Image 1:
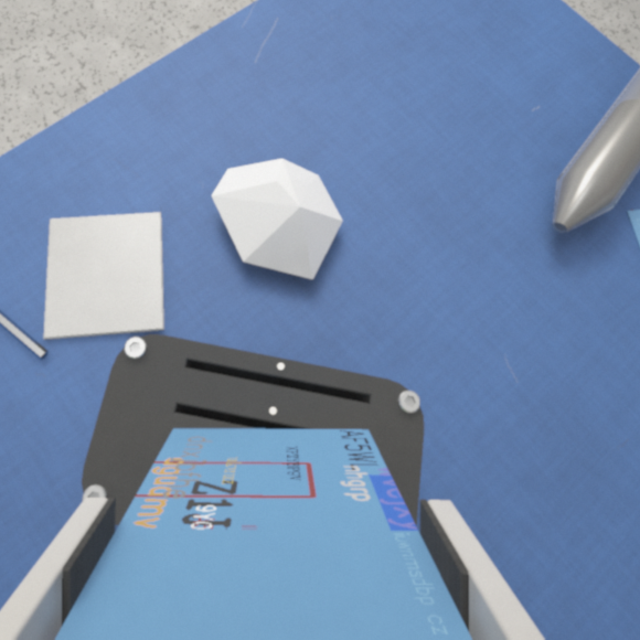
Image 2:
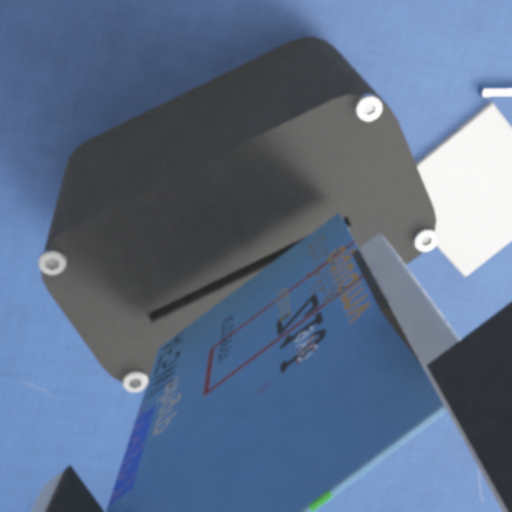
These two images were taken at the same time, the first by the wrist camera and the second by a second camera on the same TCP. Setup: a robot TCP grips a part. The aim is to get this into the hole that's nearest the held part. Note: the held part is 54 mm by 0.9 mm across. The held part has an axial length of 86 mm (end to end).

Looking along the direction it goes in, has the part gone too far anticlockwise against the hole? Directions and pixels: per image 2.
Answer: Yes
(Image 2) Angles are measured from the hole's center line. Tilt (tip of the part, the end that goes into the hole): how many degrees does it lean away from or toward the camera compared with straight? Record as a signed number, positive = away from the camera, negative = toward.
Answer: 20°
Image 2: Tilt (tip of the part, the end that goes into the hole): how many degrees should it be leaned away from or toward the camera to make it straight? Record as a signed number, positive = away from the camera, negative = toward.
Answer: -20°
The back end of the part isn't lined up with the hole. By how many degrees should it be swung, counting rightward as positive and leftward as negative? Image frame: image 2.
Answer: +5°
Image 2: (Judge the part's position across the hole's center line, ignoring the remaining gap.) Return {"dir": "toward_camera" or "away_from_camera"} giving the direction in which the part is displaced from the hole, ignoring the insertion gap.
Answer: {"dir": "toward_camera"}
